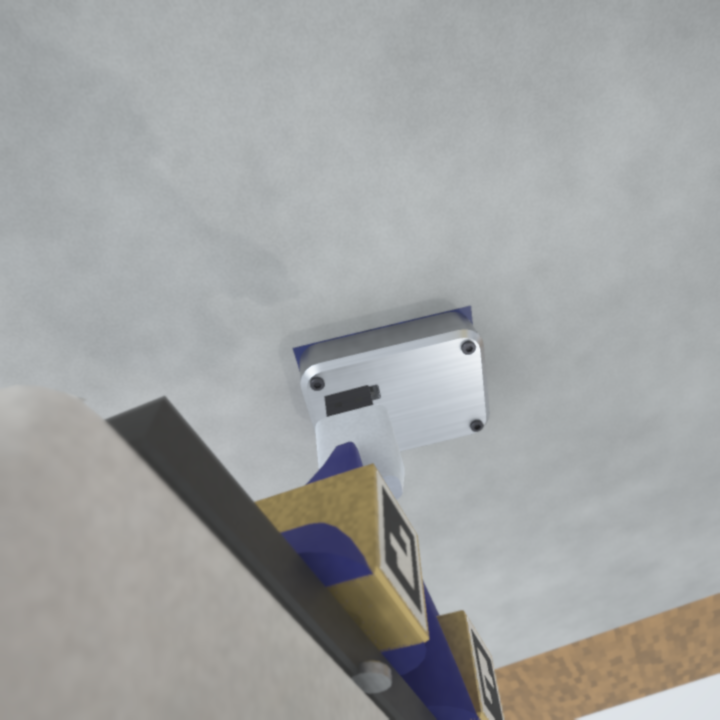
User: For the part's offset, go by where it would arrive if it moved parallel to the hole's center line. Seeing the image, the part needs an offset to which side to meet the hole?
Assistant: The right
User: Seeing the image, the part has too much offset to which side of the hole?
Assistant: The left
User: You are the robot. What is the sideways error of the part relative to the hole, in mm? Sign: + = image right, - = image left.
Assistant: -3.2 mm
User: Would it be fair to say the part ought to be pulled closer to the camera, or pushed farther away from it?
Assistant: pushed
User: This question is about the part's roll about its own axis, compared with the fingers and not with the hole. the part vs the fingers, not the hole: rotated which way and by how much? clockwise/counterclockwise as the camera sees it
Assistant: clockwise, 12°
